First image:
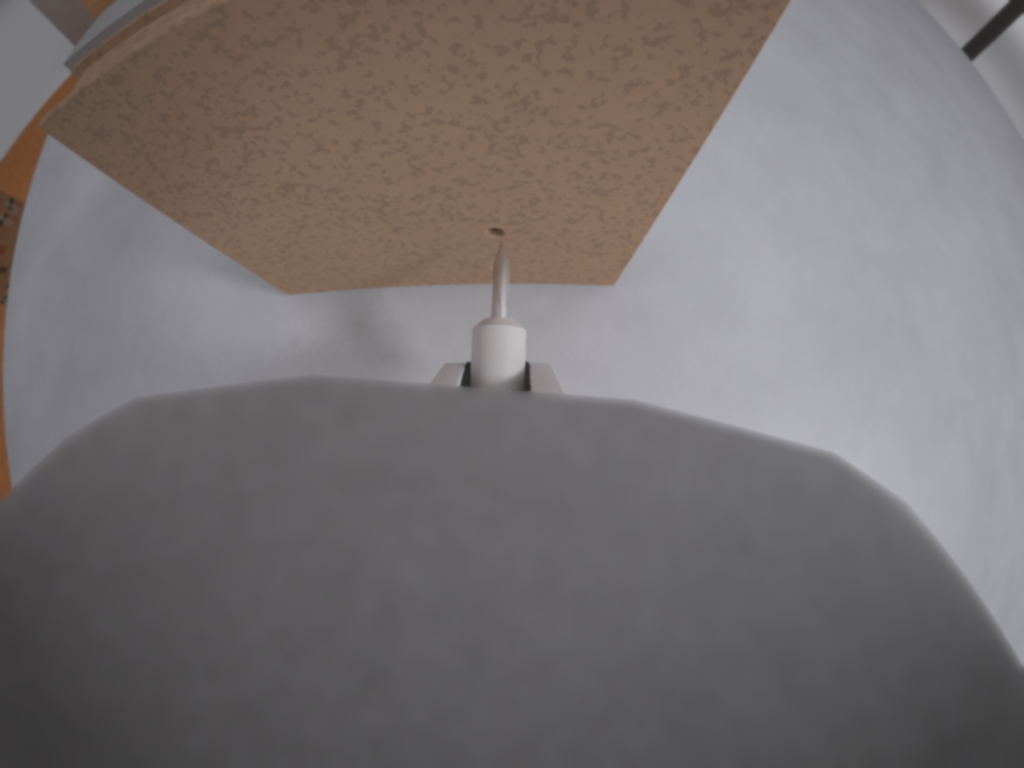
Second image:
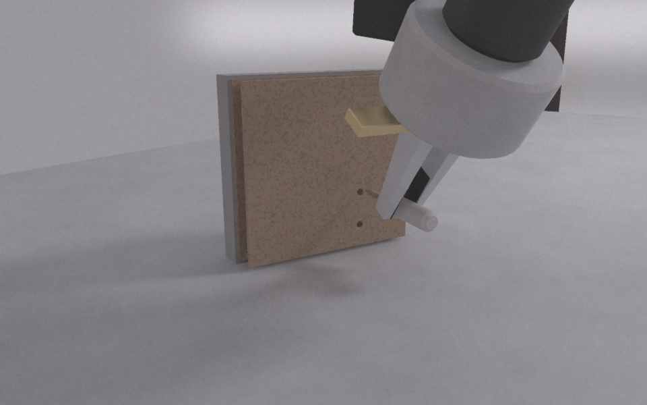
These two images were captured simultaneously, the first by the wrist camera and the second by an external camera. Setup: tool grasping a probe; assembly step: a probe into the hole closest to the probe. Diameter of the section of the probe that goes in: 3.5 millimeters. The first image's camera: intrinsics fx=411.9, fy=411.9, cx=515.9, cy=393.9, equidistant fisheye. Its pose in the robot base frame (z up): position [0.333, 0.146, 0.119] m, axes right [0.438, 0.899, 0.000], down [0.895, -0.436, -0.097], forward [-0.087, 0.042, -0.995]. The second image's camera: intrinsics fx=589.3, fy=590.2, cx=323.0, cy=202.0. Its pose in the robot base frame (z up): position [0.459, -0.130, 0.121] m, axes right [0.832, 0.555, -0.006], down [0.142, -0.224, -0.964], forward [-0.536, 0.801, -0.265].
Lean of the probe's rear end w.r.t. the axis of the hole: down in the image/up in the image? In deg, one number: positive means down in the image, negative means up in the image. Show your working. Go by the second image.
Tip at [365, 190]
50 mm back along its center line: [418, 215]
If it were straight, that would be at [420, 210]
The difference has a component of 5.8 px down in the image
At about 1.95 px/mm, that's 5.8 / 1.95 = 3.0 mm
Its rear end leans asin(3.0 / 50) = 3° that way, so its tip points up in the image
=> 3

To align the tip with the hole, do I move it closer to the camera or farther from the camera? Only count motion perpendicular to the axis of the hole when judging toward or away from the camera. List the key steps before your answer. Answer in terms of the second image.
The second image: tip at [365, 190], hole at [360, 192]
The first image: tip at [502, 241], hole at [494, 233]
Let g be the gap along the axis, d the offset away from the second image's camera, and s the offset downward in the second image
s ≈ -2.2 mm
In the second image it looks 2.5 mm out along the axis: 0.59 g + 0.8 d = 2.5
In the first image it looks 1.8 mm out along the axis: 0.88 g + 0.17 d + 0.44 s = 1.8
Solving: g = 3.0 mm, d = 0.9 mm
=> Closer
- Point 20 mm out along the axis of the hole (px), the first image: [493, 316]
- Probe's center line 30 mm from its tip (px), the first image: [497, 377]
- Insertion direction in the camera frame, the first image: [0.00, -1.00, 0.10]
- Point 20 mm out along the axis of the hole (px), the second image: [380, 199]
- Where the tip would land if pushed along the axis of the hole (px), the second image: [362, 189]
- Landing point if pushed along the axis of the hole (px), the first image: [502, 229]
